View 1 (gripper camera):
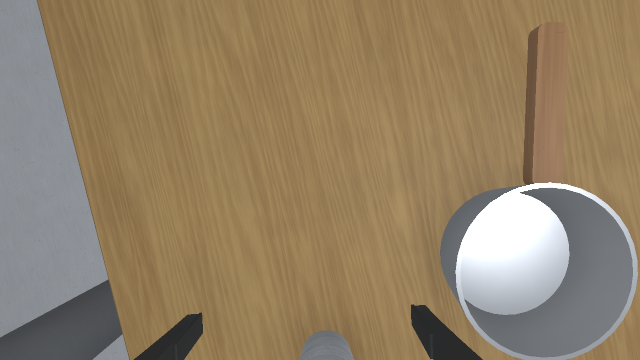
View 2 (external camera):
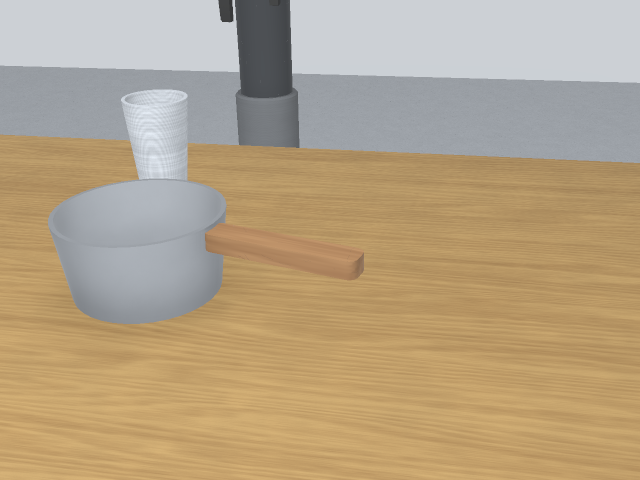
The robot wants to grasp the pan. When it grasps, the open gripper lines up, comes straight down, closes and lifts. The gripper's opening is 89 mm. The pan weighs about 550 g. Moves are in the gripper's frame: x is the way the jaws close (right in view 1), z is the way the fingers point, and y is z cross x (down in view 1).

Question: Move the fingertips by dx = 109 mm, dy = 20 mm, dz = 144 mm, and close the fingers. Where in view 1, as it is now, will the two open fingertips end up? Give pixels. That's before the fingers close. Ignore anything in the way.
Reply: [396, 269] and [509, 265]

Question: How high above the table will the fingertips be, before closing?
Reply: 43 mm

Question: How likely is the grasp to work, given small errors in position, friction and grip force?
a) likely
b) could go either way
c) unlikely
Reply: a

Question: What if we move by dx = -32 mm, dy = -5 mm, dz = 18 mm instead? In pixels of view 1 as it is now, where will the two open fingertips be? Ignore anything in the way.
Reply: [146, 300] and [334, 292]

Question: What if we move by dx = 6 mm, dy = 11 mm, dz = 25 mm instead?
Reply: [231, 323] and [412, 316]

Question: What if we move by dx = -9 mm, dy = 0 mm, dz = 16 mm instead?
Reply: [193, 309] and [383, 302]

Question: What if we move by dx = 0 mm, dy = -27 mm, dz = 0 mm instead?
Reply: [199, 260] and [408, 252]
